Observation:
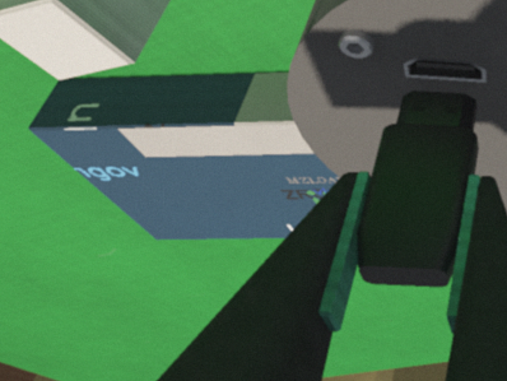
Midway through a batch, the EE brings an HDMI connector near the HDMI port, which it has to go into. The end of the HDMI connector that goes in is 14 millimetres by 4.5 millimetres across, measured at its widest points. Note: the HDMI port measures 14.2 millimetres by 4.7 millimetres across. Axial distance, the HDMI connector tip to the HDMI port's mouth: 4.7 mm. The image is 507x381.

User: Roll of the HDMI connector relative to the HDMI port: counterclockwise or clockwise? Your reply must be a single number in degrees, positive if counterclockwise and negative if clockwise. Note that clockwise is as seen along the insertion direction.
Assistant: 1.4
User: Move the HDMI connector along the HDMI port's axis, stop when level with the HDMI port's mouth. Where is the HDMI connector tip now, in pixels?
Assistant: (444, 78)
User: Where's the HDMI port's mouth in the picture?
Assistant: (444, 69)
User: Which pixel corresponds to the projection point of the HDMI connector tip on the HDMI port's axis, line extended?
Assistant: (441, 89)
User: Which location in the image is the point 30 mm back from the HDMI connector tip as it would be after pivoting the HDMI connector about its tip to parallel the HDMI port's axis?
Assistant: (410, 243)
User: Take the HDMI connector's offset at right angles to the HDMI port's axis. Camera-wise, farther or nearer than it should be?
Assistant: Farther
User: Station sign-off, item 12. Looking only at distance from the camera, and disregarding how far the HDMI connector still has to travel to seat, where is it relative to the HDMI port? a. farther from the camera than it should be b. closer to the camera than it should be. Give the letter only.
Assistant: a
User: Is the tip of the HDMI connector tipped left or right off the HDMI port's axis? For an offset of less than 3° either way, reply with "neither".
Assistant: neither
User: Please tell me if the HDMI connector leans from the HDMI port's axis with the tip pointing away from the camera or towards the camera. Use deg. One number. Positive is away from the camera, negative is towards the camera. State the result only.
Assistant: -0.4
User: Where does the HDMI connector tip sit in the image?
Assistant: (440, 98)
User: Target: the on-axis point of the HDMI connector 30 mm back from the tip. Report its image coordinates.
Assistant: (410, 243)
